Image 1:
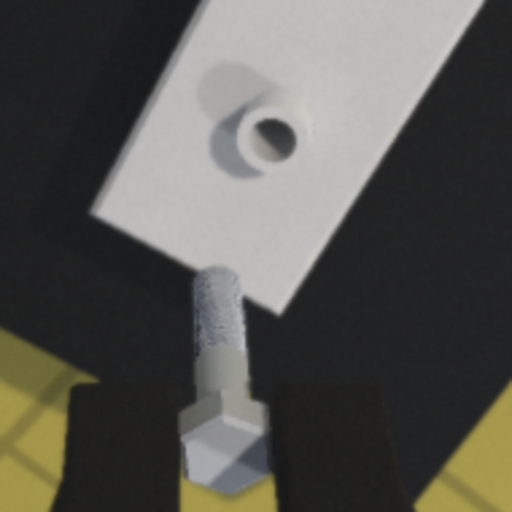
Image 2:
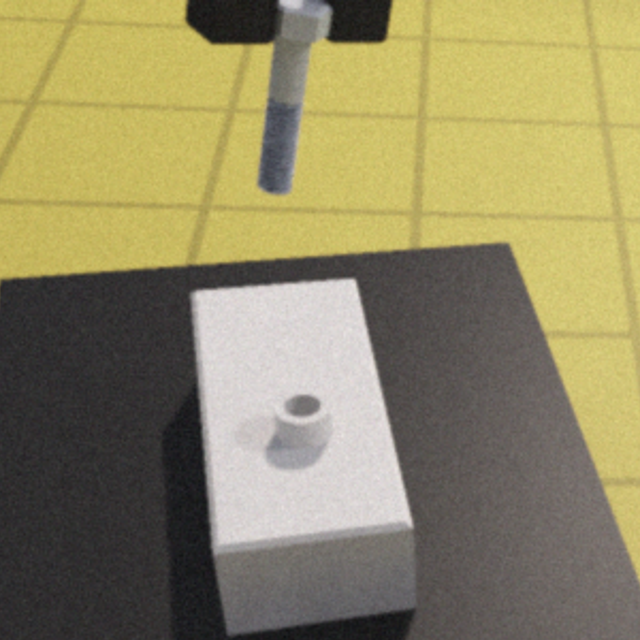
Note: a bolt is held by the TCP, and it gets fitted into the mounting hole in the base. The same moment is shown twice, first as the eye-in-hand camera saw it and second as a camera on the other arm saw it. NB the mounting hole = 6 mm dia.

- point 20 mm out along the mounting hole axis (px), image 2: (291, 301)
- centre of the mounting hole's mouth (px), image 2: (302, 405)
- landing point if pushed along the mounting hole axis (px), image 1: (273, 129)

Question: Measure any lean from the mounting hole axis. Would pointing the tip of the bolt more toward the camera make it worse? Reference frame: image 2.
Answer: Yes

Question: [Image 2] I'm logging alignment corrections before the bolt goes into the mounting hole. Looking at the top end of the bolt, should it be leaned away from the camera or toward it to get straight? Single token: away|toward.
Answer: toward

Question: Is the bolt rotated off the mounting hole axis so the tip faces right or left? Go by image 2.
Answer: left

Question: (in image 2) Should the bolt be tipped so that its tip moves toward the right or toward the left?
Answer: Its tip should move toward the right.

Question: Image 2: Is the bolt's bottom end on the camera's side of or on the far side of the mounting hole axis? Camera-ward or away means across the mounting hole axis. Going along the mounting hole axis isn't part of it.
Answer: far side

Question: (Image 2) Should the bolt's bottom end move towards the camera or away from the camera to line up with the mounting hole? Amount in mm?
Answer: towards, 1.3 mm
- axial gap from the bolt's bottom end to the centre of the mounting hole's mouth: 38.7 mm
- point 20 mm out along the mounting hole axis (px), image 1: (246, 213)
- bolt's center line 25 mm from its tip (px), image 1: (225, 441)
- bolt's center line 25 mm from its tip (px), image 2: (295, 17)
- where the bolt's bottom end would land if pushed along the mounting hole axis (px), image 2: (297, 400)
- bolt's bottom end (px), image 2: (274, 187)
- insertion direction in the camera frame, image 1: [0.21, -0.48, 0.85]
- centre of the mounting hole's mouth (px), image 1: (272, 140)
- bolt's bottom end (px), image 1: (216, 284)
